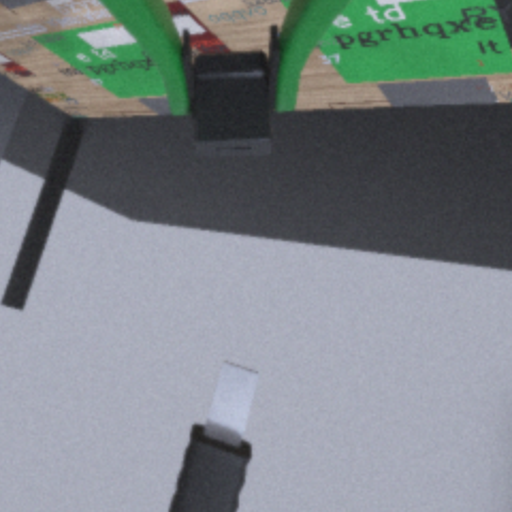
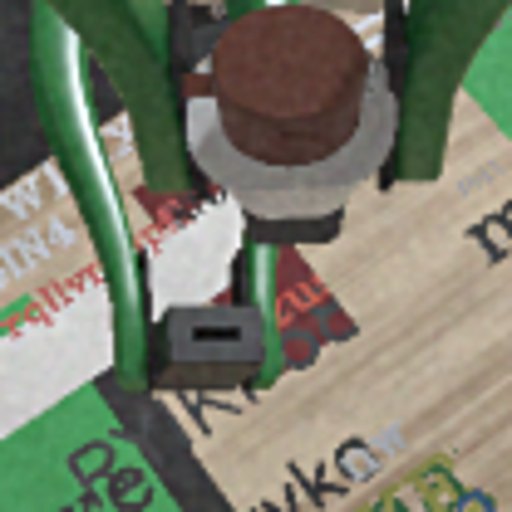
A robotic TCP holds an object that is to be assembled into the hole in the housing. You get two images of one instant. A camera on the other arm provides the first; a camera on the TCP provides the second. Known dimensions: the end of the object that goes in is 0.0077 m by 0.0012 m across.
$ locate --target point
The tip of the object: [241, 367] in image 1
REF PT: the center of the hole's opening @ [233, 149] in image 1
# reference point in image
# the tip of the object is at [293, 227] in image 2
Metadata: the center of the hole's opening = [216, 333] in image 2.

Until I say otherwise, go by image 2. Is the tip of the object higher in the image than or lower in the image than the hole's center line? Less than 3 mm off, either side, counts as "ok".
ok
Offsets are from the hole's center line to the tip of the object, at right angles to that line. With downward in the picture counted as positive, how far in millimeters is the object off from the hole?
-2.2 mm
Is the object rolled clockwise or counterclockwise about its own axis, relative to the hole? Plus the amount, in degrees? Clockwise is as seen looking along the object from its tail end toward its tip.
Unclear from this view: probably between 19° clockwise and 10° counterclockwise. A closer look or another angle would help.
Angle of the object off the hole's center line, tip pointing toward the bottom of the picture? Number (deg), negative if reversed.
-11
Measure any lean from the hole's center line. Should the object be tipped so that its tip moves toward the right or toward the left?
Its tip should move toward the left.
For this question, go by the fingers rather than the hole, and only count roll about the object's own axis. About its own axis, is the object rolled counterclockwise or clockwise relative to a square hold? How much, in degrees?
Unclear from this view: probably between 5° clockwise and 24° counterclockwise. I'd look again from closer, or from another side.
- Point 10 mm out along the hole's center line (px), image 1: [235, 190]
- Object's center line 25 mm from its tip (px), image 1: [207, 490]
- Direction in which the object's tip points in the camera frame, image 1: [0.28, -0.95, 0.11]
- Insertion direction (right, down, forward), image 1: [0.00, -0.94, 0.33]
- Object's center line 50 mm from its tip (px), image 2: [291, 150]
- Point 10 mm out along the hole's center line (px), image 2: [230, 317]
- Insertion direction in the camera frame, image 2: [-0.21, 0.32, 0.93]
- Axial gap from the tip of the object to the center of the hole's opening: 48.2 mm
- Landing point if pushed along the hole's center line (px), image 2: [215, 321]
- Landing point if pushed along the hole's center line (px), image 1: [233, 146]
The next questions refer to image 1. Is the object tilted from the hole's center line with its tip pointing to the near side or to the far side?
Near side
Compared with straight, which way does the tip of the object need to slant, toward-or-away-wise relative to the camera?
Away from the camera
